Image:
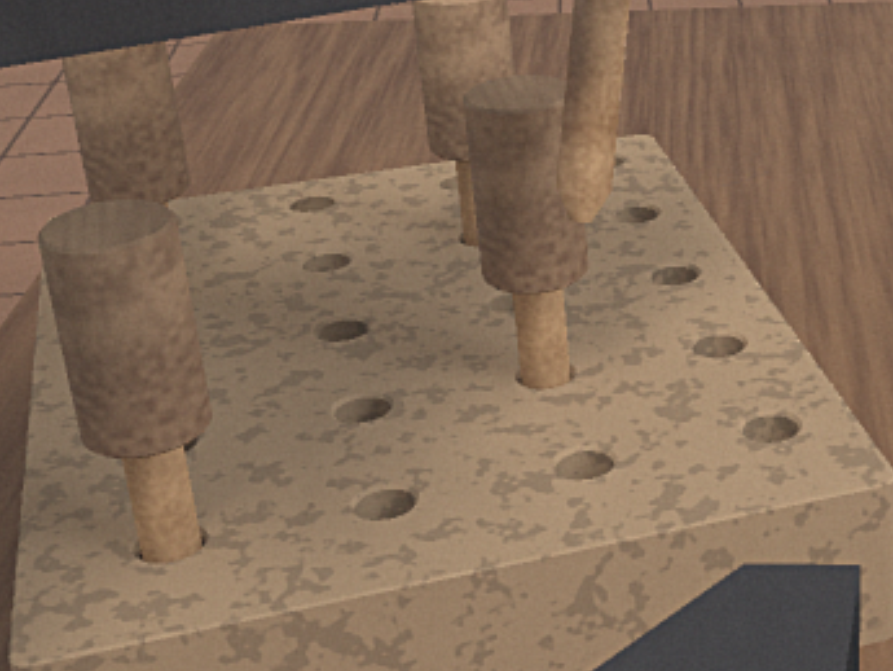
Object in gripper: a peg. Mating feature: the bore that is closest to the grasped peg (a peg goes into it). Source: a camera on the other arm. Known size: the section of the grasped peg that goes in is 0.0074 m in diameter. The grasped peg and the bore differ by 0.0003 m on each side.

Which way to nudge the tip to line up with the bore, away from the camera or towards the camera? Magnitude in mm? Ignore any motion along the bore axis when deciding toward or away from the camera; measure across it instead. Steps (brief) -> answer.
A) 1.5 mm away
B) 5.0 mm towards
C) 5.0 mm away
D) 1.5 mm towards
Tip at [580, 221], bore at [584, 462]
Gap along the axis ≈ 34.4 mm
Pushed straight in, it lands at [599, 442]
Its miss has a component of 18.3 px away from the camera
Scale that way ≈ 3.66 px/mm
Offset = 18.3 / 3.66 = 5.0 mm
Final answer: B
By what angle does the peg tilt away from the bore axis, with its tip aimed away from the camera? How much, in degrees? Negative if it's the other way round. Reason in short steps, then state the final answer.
If it were straight, the peg would be seen about 66° from end-on
It's seen about 82° from end-on
Its tail end leans 82 - 66 = 16° away from the camera, so its tip points towards the camera
Final answer: -16
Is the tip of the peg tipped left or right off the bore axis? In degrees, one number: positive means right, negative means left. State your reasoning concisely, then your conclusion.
Tip at [580, 221]
20 mm back along its center line: [595, 72]
If it were straight, that would be at [568, 80]
The difference has a component of 27.1 px right
At about 7.72 px/mm, that's 27.1 / 7.72 = 3.5 mm
Its tail end leans asin(3.5 / 20) = 10° that way, so its tip points left
Final answer: -10
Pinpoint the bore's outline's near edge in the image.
[585, 477]
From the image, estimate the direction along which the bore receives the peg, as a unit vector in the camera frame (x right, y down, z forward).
[0.01, 0.91, 0.42]
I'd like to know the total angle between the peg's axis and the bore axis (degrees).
18
